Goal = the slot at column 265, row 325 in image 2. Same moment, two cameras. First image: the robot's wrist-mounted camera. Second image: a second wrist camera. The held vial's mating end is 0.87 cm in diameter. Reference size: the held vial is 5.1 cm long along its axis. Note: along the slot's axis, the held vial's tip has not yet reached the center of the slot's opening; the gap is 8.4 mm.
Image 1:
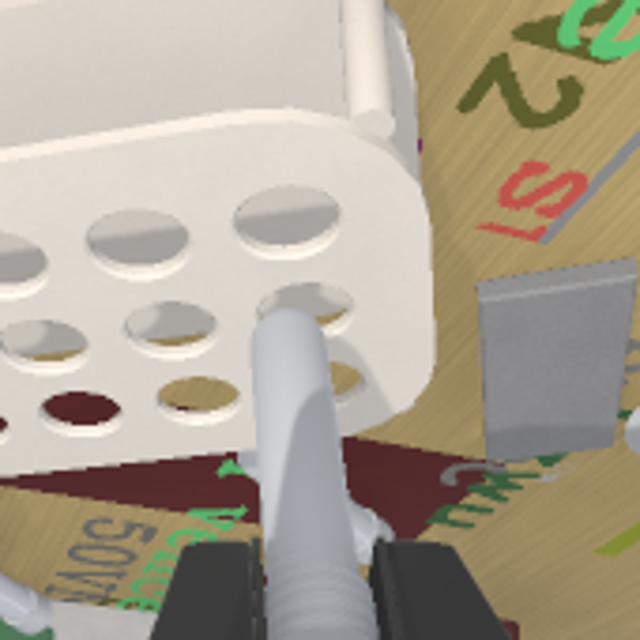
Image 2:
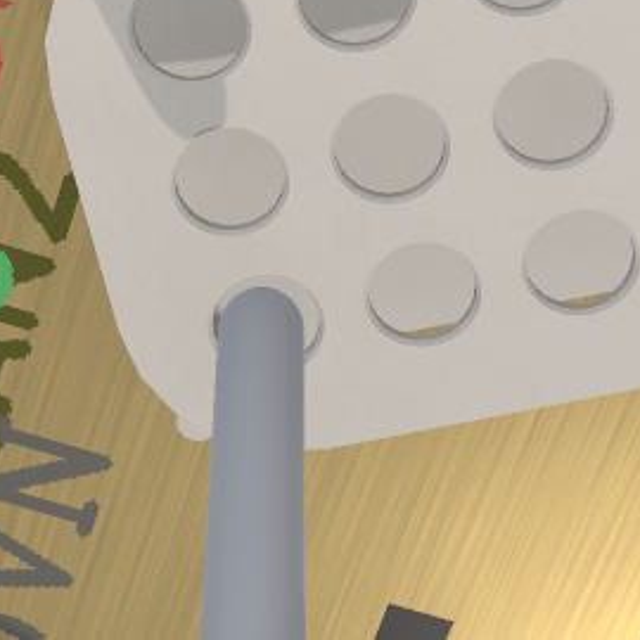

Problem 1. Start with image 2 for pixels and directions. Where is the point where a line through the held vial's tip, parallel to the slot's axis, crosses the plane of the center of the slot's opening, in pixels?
(264, 262)
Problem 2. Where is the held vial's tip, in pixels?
(262, 299)
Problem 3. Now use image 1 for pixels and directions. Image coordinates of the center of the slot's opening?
(287, 224)
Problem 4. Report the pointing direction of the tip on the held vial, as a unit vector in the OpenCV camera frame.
[0.00, -0.73, 0.68]
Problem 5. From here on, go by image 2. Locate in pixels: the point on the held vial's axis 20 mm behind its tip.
(257, 460)
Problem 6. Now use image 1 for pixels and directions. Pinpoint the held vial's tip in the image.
(285, 324)
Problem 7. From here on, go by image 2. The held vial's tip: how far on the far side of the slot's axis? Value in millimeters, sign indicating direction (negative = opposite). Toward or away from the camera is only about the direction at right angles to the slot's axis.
-7.5
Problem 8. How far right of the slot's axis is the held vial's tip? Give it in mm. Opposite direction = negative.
-0.5
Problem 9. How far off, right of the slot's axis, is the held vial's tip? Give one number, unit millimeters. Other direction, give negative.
-0.5
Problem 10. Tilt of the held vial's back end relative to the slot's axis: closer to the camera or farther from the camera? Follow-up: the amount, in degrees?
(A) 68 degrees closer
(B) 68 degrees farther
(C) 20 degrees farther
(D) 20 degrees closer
C
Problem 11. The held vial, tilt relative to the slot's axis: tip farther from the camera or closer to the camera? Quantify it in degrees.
20 degrees closer
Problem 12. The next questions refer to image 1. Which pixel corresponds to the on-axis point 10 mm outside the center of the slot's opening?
(290, 296)
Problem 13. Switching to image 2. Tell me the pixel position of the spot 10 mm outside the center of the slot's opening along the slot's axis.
(264, 372)
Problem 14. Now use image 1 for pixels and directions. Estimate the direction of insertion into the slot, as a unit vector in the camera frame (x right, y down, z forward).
[0.00, -0.92, 0.39]
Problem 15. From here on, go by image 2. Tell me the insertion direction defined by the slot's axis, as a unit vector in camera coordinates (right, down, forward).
[0.01, -0.28, 0.96]
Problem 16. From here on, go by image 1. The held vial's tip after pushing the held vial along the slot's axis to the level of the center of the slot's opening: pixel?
(283, 266)
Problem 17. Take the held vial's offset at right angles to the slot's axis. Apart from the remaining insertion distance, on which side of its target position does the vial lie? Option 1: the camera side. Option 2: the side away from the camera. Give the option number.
2
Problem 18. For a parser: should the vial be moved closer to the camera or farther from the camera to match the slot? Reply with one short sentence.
It should be moved closer to the camera.
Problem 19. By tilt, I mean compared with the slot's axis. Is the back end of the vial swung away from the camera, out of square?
No
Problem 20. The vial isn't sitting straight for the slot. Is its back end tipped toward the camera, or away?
Toward
